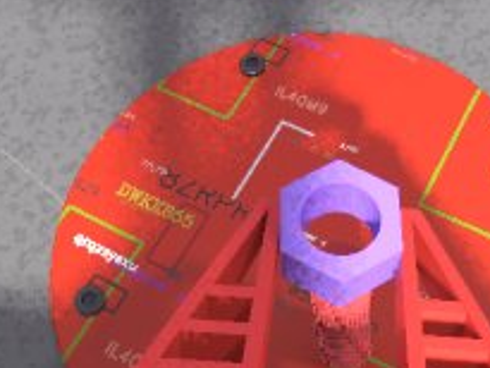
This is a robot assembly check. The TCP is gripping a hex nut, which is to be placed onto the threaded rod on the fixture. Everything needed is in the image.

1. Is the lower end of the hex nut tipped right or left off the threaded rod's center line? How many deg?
Left, 5°
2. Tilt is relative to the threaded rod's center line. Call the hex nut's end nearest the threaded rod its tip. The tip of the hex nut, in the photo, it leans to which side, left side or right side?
left
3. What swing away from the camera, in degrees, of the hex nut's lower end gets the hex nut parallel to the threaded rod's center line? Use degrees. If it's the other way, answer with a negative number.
2
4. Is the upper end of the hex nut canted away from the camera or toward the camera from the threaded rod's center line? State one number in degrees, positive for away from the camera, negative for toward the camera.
2
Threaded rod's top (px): (339, 269)
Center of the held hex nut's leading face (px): (337, 246)
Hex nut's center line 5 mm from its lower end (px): (339, 230)
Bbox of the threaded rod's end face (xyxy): [307, 240, 371, 300]
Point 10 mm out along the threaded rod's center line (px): (337, 243)
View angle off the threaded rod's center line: 22°
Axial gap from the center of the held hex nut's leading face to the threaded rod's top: 9 mm
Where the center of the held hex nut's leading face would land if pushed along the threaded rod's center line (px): (339, 269)
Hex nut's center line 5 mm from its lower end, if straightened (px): (336, 231)
